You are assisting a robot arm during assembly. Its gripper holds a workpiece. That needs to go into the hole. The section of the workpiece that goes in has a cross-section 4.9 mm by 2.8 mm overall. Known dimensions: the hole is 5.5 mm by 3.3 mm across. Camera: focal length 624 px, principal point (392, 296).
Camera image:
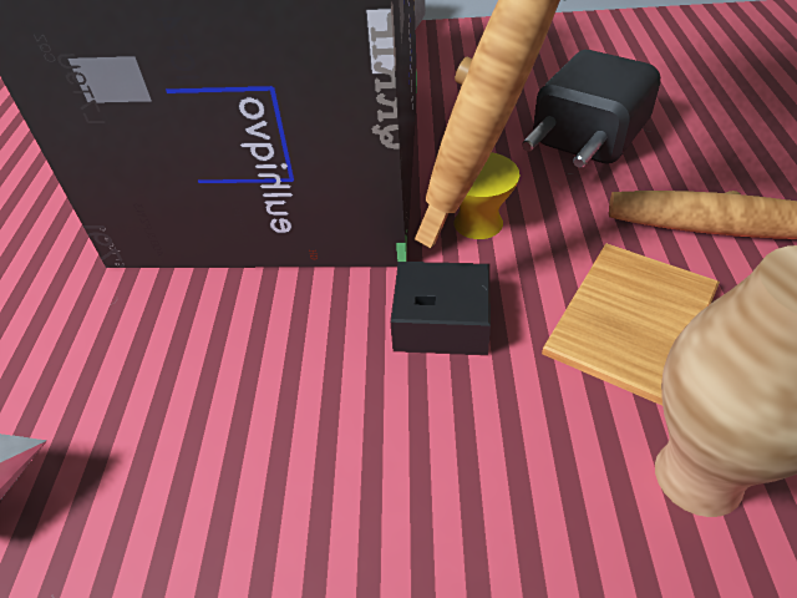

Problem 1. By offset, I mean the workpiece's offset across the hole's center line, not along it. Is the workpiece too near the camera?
No
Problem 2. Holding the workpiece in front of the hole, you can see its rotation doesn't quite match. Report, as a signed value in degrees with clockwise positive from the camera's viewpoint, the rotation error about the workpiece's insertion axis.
+24 degrees
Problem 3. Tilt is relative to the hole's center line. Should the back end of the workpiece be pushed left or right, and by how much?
Left, 23°
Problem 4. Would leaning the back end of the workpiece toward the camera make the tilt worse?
No
